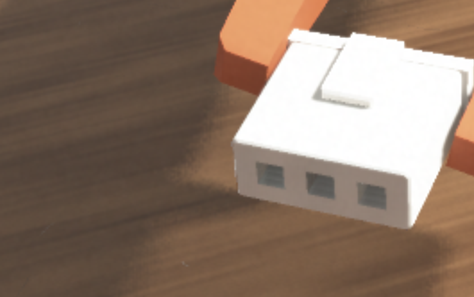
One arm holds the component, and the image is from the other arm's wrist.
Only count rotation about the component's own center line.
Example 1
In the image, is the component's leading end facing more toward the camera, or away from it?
Toward

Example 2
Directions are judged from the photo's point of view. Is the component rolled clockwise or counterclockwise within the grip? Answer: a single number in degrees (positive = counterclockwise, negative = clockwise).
+13
